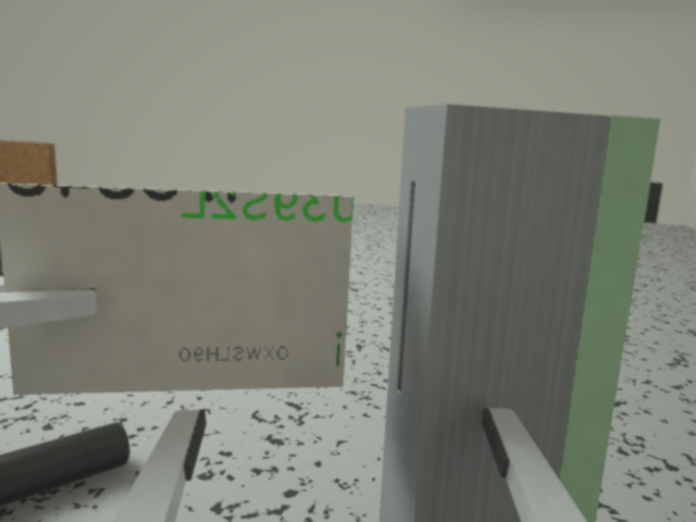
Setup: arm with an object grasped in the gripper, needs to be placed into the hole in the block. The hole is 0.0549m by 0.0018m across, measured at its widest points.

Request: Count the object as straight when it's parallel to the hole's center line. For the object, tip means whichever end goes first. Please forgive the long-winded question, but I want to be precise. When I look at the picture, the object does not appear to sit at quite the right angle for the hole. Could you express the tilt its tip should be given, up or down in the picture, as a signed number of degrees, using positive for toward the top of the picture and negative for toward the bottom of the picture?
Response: +3.7°

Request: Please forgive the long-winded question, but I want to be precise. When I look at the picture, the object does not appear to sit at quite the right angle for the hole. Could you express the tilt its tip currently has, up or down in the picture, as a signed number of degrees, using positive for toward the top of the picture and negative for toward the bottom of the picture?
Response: -3.7°

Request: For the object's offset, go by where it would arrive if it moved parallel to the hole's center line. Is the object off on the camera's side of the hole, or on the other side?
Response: the other side

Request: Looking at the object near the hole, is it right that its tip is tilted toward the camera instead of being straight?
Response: Yes

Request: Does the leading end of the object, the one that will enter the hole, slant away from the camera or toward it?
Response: toward

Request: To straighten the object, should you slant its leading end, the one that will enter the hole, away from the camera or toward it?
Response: away
